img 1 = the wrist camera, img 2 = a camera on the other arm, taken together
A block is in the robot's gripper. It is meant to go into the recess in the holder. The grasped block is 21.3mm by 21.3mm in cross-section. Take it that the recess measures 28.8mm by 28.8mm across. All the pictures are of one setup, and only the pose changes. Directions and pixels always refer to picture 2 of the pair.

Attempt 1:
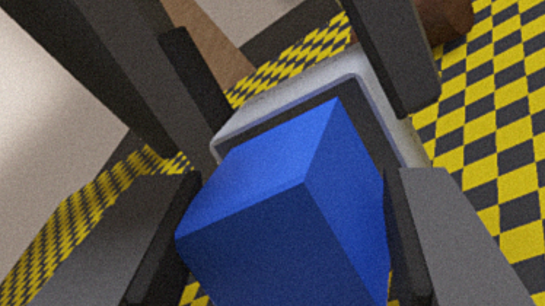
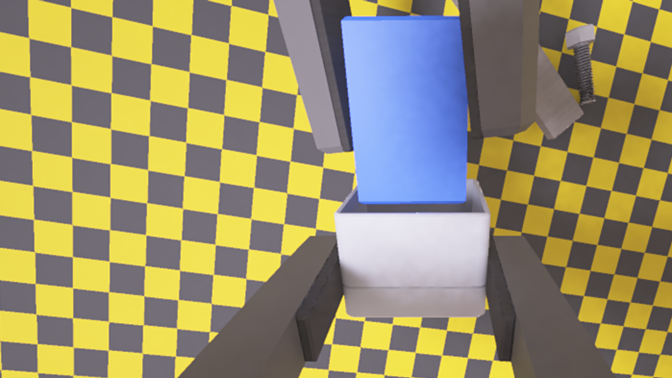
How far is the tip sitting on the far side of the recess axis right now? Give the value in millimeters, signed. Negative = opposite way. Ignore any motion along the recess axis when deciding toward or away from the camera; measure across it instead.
-2
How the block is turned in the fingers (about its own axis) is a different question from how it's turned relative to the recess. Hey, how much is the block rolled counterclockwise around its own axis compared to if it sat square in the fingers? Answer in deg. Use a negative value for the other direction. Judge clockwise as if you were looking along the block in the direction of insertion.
+27
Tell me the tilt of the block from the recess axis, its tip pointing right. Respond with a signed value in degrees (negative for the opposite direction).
0
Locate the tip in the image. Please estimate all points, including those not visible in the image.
[415, 190]

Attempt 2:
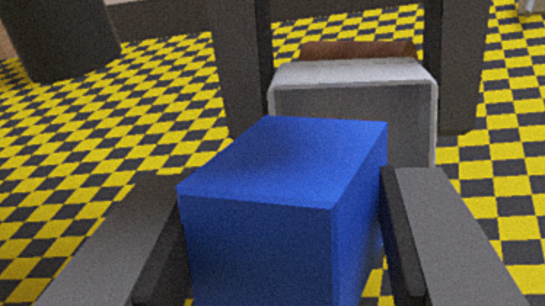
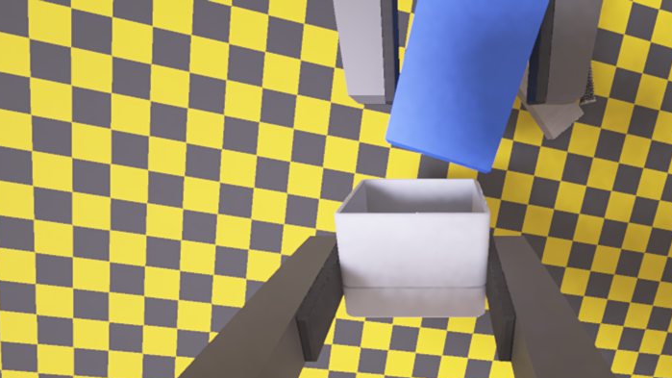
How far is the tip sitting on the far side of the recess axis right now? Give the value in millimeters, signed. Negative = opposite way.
-1
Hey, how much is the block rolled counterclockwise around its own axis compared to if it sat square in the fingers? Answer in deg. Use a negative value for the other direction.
0
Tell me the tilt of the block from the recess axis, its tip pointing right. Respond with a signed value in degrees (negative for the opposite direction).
-17
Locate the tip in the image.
[437, 152]

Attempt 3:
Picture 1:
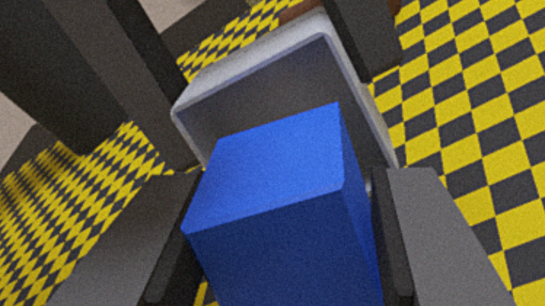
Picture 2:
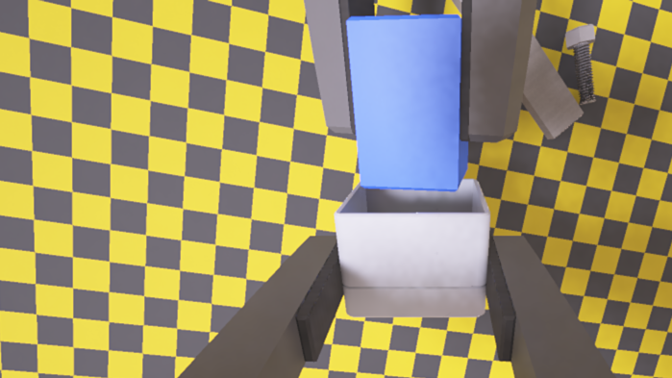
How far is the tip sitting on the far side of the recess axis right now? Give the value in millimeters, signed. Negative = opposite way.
+5
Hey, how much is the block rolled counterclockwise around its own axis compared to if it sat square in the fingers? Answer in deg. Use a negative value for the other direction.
+16
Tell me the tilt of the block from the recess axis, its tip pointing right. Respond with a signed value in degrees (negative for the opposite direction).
0
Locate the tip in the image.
[418, 179]

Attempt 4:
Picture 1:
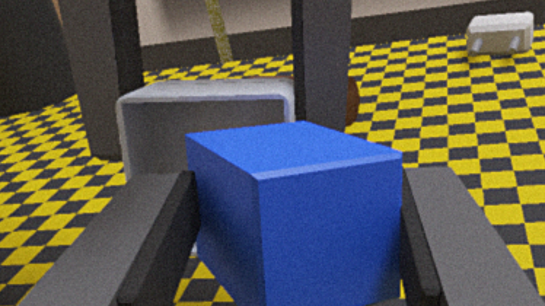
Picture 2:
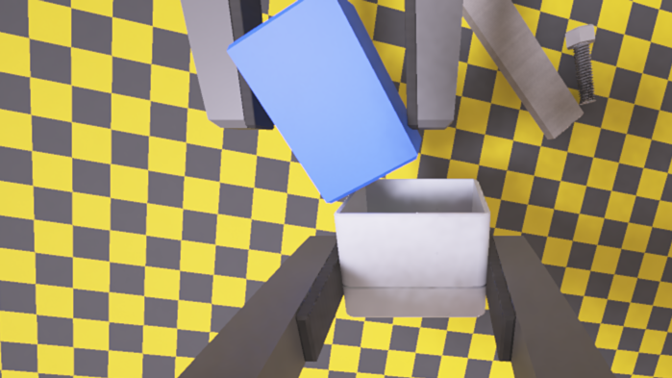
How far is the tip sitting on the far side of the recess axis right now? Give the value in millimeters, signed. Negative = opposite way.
+1
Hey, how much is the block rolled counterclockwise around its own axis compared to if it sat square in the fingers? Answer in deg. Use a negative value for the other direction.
0
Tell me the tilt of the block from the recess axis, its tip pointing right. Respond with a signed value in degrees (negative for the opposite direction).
+27
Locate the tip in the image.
[379, 170]
